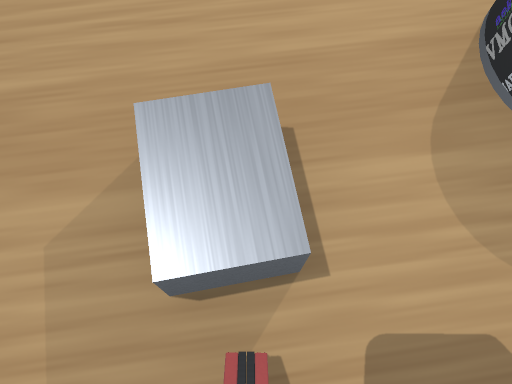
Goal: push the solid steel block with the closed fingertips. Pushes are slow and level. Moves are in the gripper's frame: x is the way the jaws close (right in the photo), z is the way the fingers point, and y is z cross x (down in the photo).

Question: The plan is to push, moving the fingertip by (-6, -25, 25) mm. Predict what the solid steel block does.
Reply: It slides along with almost no turn.
